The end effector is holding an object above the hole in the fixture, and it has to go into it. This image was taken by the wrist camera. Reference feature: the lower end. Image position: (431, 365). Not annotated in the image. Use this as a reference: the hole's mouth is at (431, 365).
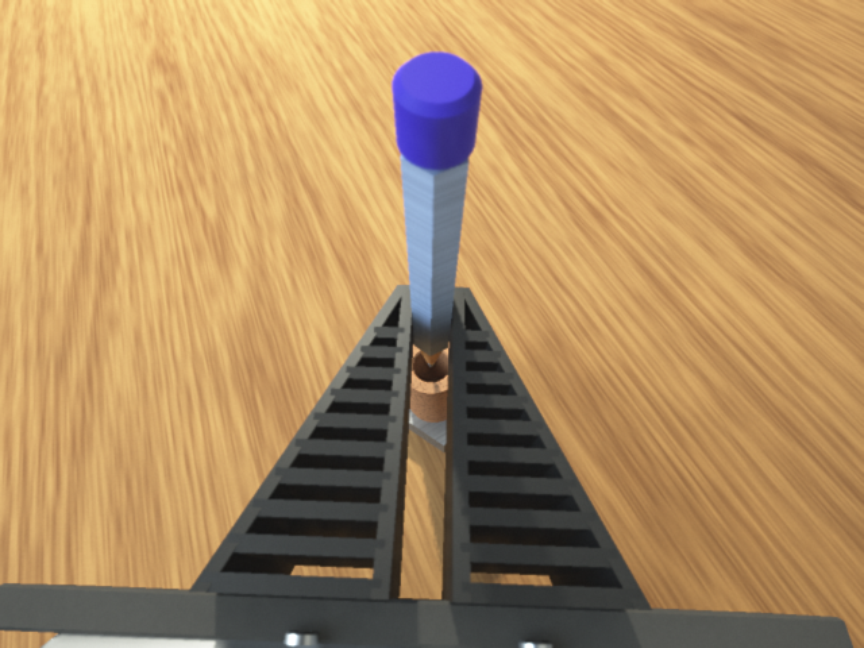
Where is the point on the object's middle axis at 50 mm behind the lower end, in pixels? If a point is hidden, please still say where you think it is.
(432, 285)
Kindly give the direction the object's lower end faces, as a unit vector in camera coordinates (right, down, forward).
[-0.01, 0.40, 0.92]
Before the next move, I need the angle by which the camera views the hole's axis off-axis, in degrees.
28°
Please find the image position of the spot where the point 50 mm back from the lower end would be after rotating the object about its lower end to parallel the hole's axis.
(420, 254)
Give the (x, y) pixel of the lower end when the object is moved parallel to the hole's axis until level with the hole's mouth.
(431, 368)
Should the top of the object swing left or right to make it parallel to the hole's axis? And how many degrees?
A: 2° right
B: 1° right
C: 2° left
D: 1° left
C
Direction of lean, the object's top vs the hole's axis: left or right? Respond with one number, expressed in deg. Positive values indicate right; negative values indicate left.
2
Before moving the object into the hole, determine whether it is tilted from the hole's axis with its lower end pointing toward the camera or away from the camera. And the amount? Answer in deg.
Away, 9°
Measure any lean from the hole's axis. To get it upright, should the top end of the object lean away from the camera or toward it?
away
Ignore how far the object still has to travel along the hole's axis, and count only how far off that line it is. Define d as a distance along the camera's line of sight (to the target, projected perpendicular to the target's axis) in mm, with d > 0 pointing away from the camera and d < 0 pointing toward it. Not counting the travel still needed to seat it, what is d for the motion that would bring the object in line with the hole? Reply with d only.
1.1
